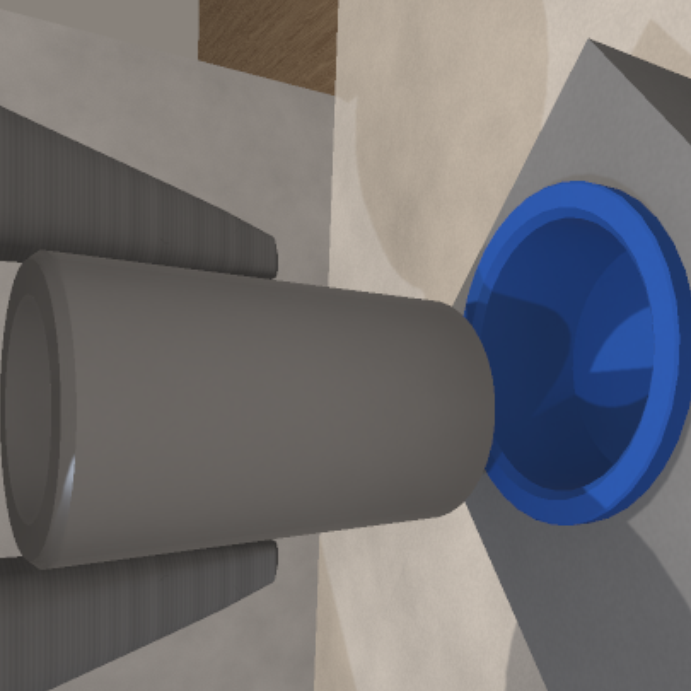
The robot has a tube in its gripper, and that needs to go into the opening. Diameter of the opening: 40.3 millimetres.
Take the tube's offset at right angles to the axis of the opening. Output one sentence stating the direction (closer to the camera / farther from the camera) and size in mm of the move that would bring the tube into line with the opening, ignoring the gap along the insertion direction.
Move it 25.5 mm closer to the camera.
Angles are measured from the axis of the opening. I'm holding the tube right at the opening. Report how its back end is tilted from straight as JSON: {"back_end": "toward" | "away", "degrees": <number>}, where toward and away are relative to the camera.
{"back_end": "toward", "degrees": 8}
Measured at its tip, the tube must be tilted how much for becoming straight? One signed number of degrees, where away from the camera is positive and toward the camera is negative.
-8°
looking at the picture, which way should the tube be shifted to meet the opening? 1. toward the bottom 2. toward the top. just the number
2
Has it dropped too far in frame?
Yes
